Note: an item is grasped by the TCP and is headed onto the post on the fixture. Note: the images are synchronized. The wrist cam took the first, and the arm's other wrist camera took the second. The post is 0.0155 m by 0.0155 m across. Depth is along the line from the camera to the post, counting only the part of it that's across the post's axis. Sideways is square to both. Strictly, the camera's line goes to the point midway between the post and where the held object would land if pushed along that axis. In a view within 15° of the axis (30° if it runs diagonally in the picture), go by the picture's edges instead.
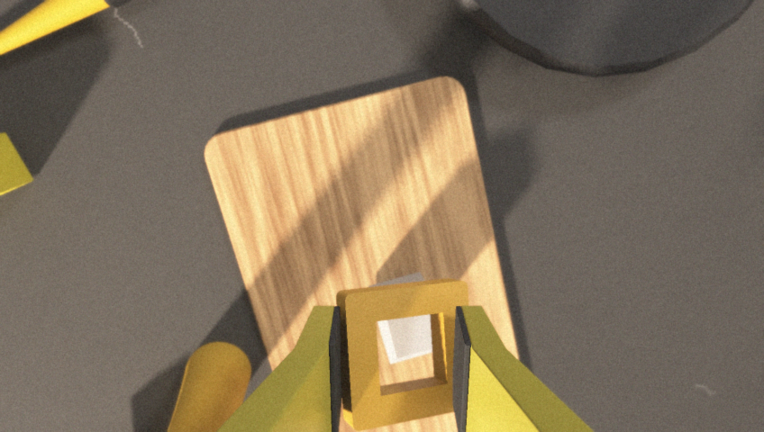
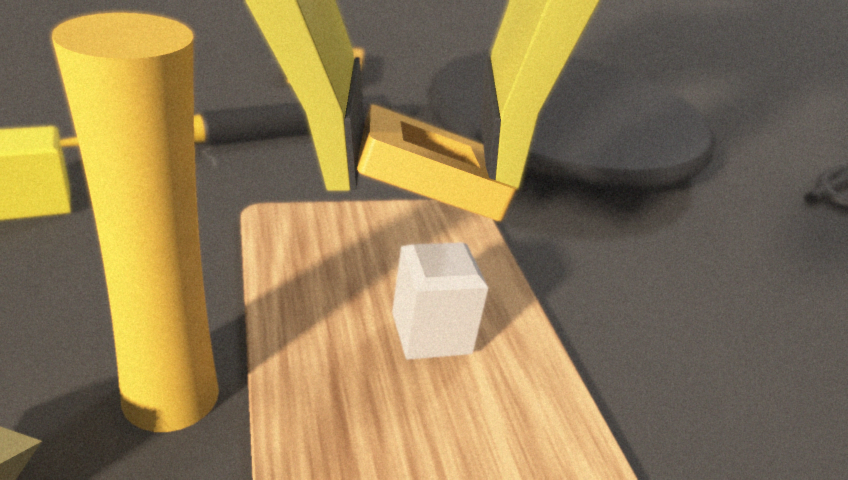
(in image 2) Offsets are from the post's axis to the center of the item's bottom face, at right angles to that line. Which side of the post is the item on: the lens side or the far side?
the far side
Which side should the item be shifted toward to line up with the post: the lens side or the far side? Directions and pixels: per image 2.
the lens side
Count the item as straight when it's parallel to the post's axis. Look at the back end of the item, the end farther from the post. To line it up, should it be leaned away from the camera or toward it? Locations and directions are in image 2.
Toward it
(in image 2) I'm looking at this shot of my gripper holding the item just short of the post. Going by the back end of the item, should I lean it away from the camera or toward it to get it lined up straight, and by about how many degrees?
Toward the camera, 14.3°
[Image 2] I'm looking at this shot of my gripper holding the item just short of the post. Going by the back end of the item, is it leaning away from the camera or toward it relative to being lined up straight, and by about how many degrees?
Away from the camera, 14.3°
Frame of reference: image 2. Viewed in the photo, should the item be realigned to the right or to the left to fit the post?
Right
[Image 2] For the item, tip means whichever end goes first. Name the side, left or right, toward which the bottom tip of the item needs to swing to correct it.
right
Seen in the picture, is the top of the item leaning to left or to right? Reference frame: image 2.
right
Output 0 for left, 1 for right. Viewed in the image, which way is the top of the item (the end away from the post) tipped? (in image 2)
1
